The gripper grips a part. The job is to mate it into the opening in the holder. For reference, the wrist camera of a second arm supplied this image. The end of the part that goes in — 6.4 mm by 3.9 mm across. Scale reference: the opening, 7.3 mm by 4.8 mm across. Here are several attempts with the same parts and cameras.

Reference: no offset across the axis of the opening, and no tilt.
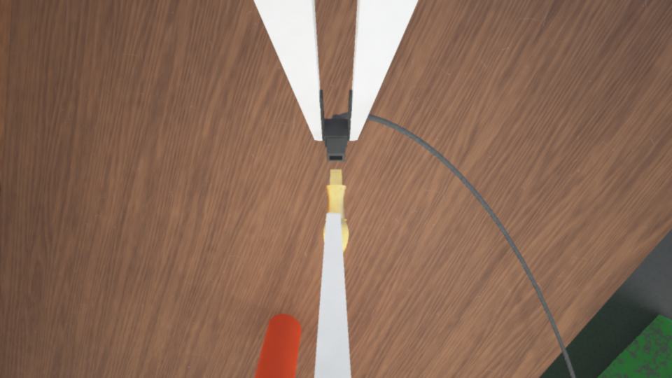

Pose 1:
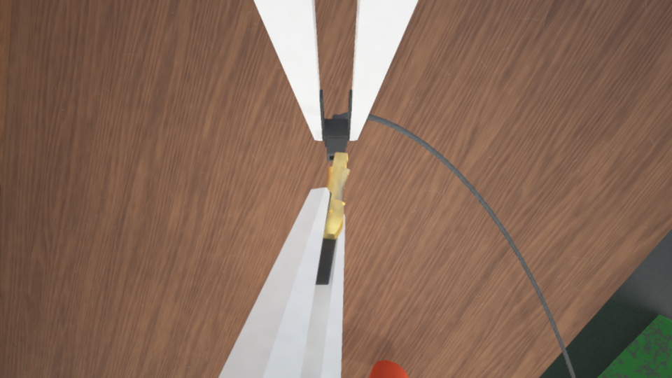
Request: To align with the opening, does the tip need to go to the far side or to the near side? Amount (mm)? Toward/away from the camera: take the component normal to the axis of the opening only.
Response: far side, 18 mm
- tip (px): [341, 155]
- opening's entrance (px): [335, 158]
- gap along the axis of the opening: 10 mm

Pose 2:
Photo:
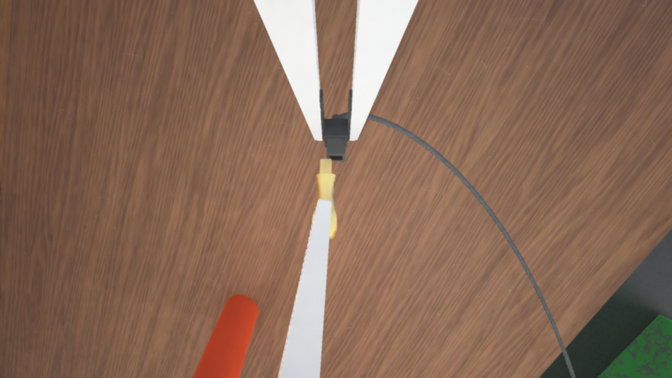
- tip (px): [326, 160]
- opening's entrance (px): [335, 158]
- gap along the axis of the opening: 2 mm

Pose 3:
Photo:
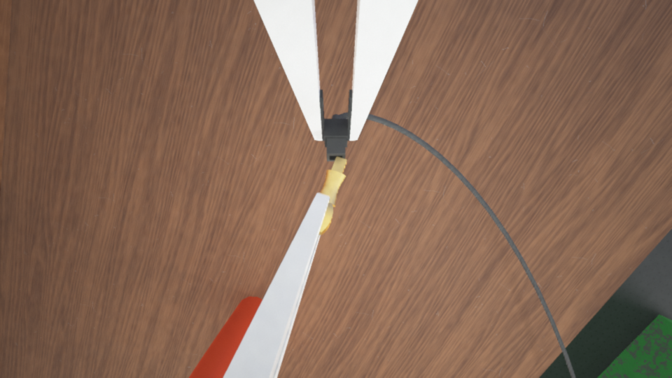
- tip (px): [341, 159]
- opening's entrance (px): [335, 158]
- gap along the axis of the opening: 1 mm

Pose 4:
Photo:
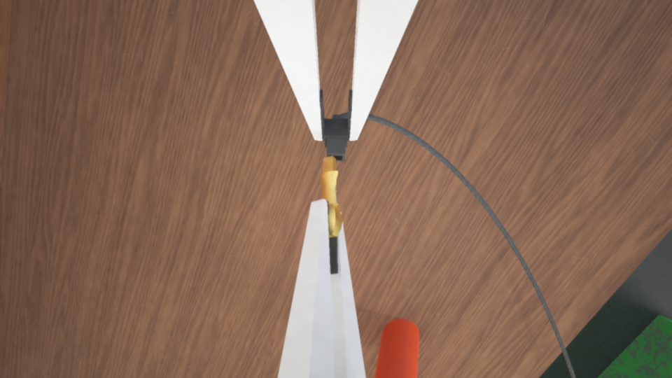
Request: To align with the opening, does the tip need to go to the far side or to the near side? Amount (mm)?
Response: far side, 1 mm
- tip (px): [329, 158]
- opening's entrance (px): [335, 158]
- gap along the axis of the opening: 0 mm

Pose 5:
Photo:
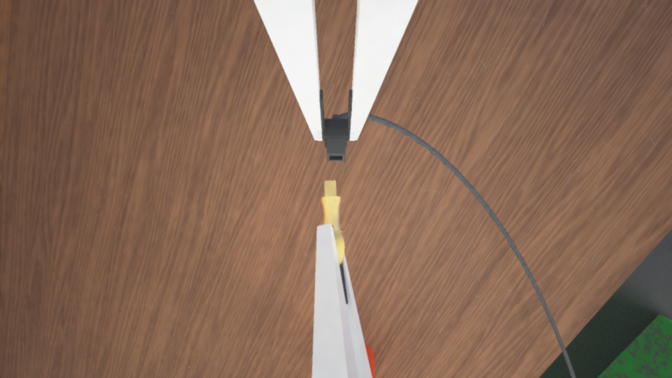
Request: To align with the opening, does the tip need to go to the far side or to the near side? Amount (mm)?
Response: near side, 3 mm
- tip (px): [330, 182]
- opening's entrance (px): [335, 158]
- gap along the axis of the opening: 15 mm

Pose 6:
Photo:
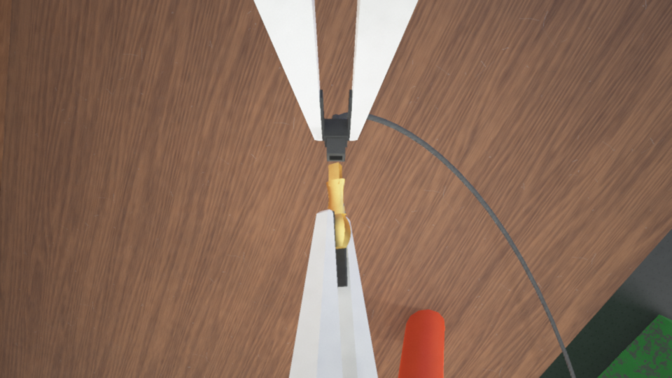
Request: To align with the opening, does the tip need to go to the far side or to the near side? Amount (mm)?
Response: far side, 4 mm
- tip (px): [335, 164]
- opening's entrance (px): [335, 158]
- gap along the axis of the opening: 7 mm

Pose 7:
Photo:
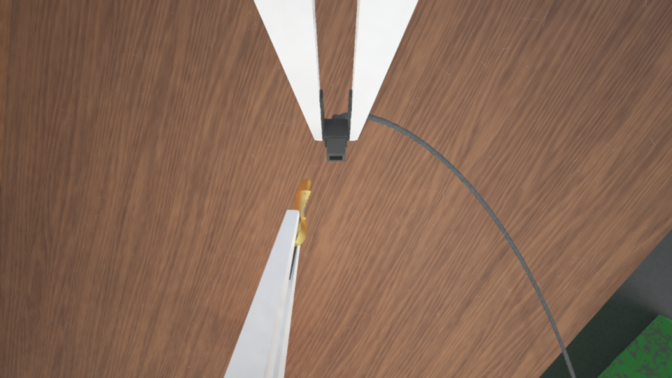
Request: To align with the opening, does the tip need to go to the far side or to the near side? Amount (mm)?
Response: near side, 28 mm
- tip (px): [305, 180]
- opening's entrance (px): [335, 158]
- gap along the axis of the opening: 1 mm
